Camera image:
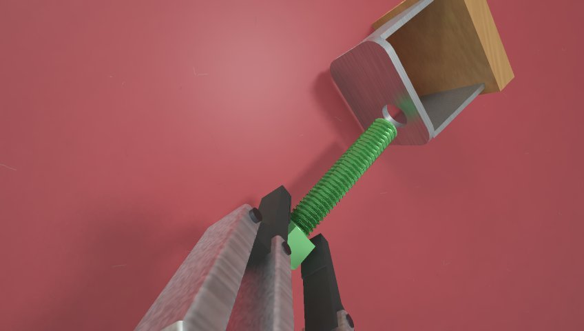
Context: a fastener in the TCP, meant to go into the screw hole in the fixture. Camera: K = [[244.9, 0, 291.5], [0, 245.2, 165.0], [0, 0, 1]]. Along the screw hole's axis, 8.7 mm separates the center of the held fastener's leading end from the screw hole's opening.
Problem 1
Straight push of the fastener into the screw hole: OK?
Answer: No. Tilt the fastener's rear end 5 deg up in the image and 2 deg farther from the camera, pivoting on its tip. Shift the fastener 1.6 mm up in the image and 1.2 mm closer to the camera. Then slide it straight in.
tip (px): [385, 128]
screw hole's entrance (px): [394, 116]
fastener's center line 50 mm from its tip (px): [330, 189]
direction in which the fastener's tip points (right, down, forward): [0.68, -0.69, 0.25]
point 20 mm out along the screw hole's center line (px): [371, 137]
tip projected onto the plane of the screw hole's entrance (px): [395, 119]
